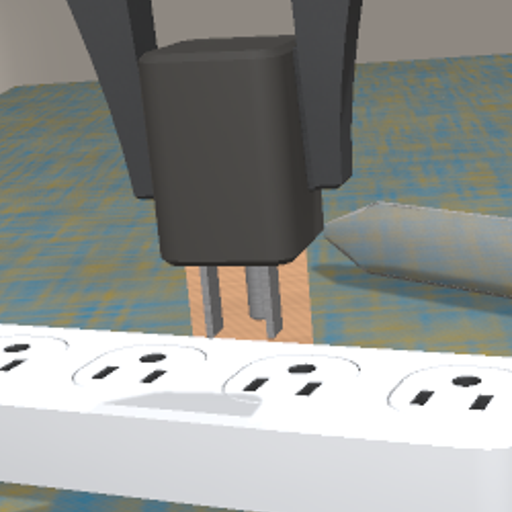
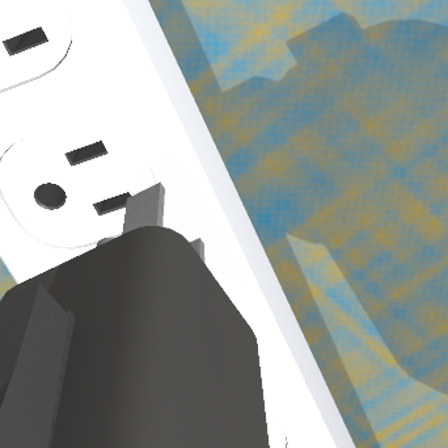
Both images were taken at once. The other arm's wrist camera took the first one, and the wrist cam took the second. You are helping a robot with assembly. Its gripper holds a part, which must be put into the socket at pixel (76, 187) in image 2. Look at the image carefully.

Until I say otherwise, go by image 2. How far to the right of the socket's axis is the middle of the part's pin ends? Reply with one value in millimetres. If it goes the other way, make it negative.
13
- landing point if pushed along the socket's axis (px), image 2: [147, 167]
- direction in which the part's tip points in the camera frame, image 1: [0.06, 0.94, 0.34]
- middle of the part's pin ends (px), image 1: [252, 326]
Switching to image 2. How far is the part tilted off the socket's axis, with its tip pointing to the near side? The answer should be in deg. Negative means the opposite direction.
0
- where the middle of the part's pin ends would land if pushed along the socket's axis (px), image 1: [260, 402]
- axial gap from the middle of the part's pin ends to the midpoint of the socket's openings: 17 mm
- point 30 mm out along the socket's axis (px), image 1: [280, 246]
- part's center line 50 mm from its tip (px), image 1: [229, 80]
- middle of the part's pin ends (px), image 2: [140, 232]
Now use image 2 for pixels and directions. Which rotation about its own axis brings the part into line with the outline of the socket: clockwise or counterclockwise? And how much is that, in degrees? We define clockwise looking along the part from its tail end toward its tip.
clockwise, 8°
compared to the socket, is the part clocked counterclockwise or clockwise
counterclockwise
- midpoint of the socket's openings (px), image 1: [291, 378]
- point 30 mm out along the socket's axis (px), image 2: [39, 322]
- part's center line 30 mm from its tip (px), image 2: [119, 419]
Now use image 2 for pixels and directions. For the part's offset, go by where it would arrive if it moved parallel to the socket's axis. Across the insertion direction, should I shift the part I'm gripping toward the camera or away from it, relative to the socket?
I should shift it away from the camera.
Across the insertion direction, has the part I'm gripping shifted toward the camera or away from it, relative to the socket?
It has shifted toward the camera.
